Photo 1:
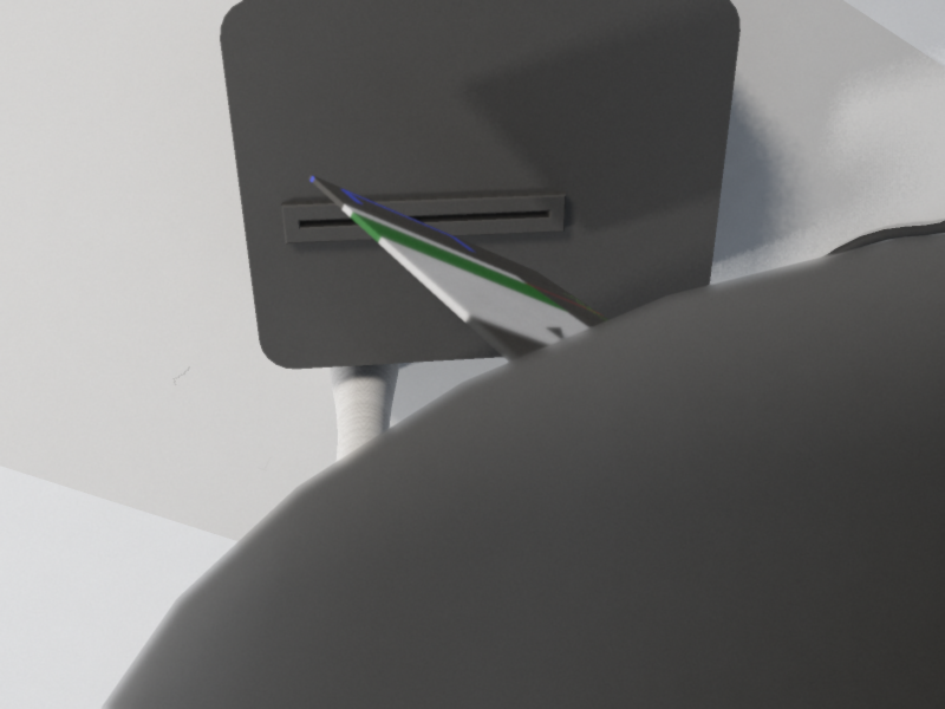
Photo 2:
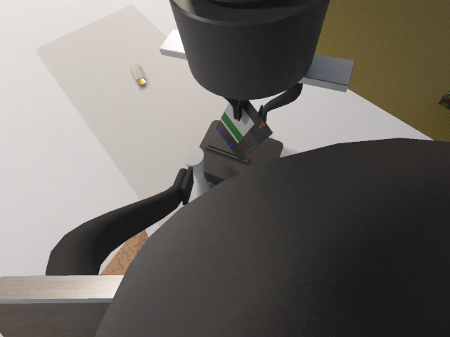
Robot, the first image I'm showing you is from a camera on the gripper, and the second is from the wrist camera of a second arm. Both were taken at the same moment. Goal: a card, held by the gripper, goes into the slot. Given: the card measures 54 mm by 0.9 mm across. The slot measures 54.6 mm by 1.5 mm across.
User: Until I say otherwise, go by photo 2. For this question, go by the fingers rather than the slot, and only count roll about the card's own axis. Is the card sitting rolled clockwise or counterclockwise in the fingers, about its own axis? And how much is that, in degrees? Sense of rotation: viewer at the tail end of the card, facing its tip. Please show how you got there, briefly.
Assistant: Across its tip, its midline runs from [216, 128] to [240, 160]
Square in the fingers, that would run from [210, 135] to [245, 154]
So it's rolled about 29° clockwise
Answer: clockwise, 29°
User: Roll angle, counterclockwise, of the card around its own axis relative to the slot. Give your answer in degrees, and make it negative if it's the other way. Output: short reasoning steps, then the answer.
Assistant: Across its tip, its midline runs from [216, 128] to [240, 160]
Matched to the slot, that would run from [210, 135] to [245, 153]
So it's rolled about 29° clockwise
Answer: -29
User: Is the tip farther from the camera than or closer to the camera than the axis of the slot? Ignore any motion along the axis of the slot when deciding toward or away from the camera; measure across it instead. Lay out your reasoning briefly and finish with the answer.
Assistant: Photo 2: tip at [228, 144], slot at [227, 152]
Photo 1: tip at [432, 228], slot at [426, 219]
Let g be the gap along the axis, d the offset away from photo 2's camera, and s the offset to the right in photo 2
s ≈ 1.2 mm
In photo 2 it looks 9.8 mm out along the axis: 0.46 g + 0.89 d = 9.8
In photo 1 it looks 2.0 mm out along the axis: 0.3 g - 0.94 d - 0.19 s = 2.0
Solving: g = 16.0 mm, d = 2.7 mm
Answer: farther
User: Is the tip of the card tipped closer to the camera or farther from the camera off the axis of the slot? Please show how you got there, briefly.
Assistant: Tip at [228, 144]
50 mm back along its center line: [241, 127]
If it were straight, that would be at [228, 121]
The difference has a component of 4.0 px closer to the camera
At about 0.79 px/mm, that's 4.0 / 0.79 = 5.1 mm
Its tail end leans asin(5.1 / 50) = 6° that way, so its tip points farther from the camera
Answer: farther
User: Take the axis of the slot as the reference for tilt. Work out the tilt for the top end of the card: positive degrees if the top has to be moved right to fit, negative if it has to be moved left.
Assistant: -16°
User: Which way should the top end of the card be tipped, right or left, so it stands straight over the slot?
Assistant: It should be tipped left.
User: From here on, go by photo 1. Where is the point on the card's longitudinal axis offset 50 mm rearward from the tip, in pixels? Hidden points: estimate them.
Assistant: [553, 318]
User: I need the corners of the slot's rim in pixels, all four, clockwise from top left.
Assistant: [303, 221], [546, 211], [546, 217], [304, 227]
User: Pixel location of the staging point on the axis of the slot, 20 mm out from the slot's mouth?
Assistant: [433, 249]
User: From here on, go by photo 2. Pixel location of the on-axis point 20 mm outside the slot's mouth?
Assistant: [227, 145]
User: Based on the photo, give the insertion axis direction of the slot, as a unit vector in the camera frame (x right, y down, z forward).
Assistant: [0.00, 0.38, 0.92]
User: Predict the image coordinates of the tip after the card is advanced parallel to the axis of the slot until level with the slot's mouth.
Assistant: [228, 150]
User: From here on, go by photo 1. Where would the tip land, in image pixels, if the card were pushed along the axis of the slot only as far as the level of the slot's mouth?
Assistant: [427, 206]
